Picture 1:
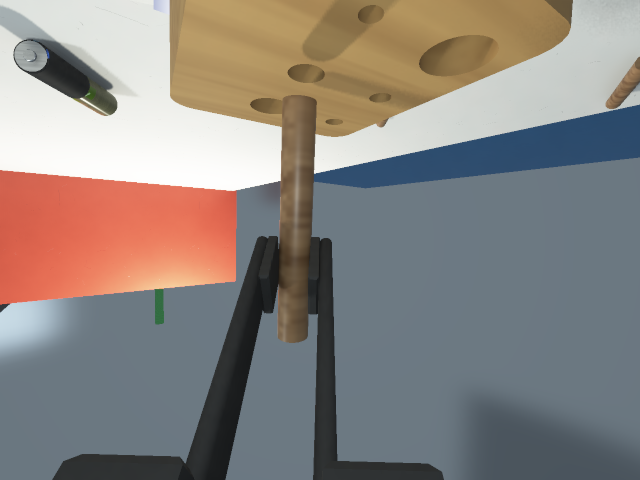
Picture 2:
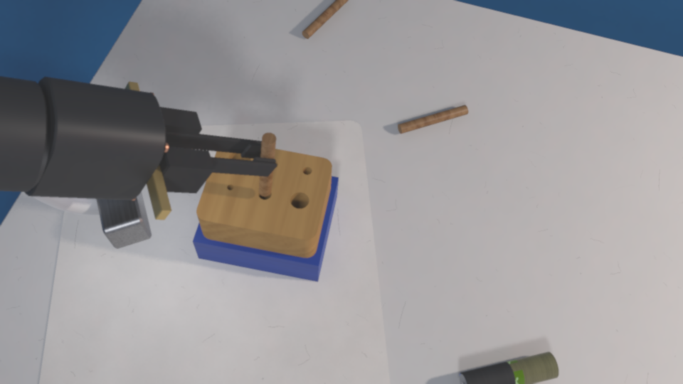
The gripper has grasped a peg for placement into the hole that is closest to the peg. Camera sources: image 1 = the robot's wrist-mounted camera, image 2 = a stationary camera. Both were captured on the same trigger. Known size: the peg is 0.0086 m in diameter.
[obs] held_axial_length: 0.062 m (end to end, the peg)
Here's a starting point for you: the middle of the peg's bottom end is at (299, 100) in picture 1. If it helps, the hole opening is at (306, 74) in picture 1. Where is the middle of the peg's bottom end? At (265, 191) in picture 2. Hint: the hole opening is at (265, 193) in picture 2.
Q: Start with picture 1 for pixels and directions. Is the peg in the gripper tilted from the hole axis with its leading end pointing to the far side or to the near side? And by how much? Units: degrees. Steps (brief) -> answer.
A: If it were straight, the peg would be seen about 68° from end-on
It's seen about 73° from end-on
Its tail end leans 73 - 68 = 5° to the far side, so its leading end points to the near side
So: 5° to the near side
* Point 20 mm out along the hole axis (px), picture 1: (304, 155)
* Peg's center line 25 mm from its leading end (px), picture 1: (296, 201)
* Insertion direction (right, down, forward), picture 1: [0.03, -1.00, -0.06]
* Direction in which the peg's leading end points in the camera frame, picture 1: [0.04, -0.99, -0.15]
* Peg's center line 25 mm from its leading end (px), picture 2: (266, 171)
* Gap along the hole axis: 6.6 mm
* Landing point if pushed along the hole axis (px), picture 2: (265, 195)
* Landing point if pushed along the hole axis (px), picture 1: (300, 73)
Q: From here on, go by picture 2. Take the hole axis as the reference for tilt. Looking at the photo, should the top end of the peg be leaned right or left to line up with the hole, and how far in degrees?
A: Left, 5°
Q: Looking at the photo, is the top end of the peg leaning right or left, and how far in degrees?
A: Right, 5°
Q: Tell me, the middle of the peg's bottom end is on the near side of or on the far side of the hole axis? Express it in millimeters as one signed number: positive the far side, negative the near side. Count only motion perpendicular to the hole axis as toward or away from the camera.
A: -1.5
